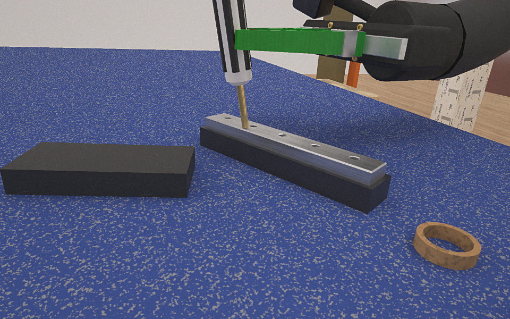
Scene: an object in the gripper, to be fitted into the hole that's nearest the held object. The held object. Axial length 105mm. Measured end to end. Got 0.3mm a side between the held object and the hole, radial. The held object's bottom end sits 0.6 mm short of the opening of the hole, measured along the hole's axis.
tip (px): (245, 127)
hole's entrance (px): (253, 125)
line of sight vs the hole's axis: 73°
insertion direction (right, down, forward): [-0.05, 0.92, 0.38]
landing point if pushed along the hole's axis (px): (245, 127)

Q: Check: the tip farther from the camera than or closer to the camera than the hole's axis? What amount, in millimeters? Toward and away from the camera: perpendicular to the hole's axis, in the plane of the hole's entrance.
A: Can't tell exactly from this view: probably between 11.0 mm closer and 1.0 mm farther. A closer look or another angle would help.

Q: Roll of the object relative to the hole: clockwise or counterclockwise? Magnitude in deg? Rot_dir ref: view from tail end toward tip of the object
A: Can't tell exactly from this view: somewhere between 30° clockwise and 36° counterclockwise. A closer look or another angle would help.

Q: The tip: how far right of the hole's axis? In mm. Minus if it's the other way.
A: -5.8

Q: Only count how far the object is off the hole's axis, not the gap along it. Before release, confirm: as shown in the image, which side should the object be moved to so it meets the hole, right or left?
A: Right

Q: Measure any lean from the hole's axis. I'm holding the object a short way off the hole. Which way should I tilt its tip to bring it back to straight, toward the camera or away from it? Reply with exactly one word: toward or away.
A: toward

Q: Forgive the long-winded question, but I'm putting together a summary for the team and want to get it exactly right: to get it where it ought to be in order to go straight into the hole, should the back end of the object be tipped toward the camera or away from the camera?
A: Away

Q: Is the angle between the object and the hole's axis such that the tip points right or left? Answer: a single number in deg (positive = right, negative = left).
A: +9

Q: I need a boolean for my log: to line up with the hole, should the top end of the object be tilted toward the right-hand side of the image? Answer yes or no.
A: yes
